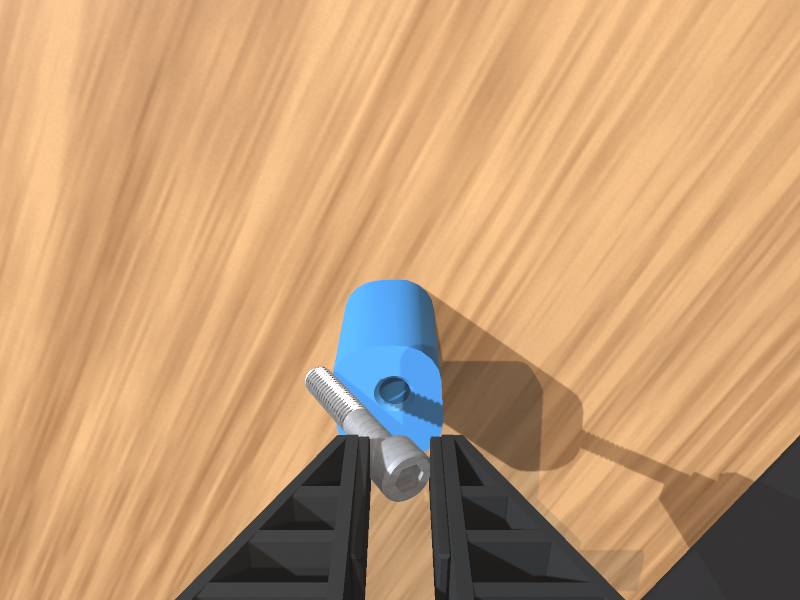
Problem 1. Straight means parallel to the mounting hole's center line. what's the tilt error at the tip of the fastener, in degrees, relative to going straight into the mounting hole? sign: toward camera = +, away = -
-6°

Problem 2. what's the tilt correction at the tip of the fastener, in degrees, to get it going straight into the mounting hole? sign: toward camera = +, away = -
+6°

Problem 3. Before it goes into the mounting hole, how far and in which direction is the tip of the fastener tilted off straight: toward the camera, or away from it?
6° away from the camera

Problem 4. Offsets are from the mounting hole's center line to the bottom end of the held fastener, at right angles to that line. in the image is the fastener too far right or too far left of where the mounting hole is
too far left

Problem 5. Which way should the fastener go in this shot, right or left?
It should go right.

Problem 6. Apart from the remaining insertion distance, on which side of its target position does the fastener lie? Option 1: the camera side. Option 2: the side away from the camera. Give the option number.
1

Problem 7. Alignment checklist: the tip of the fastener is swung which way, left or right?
left

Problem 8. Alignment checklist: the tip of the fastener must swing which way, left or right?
right

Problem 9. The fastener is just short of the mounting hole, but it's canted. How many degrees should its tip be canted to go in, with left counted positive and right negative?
-30°
